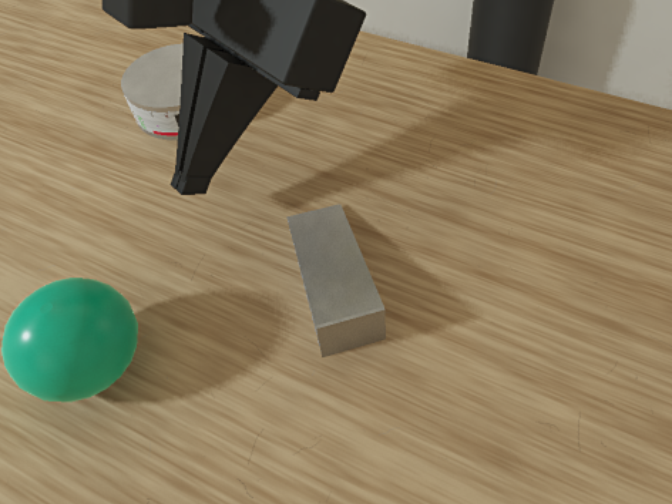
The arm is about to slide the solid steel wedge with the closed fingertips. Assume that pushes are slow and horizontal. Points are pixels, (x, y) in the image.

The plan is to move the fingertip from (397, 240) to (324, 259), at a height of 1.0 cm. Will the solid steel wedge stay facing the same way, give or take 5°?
No
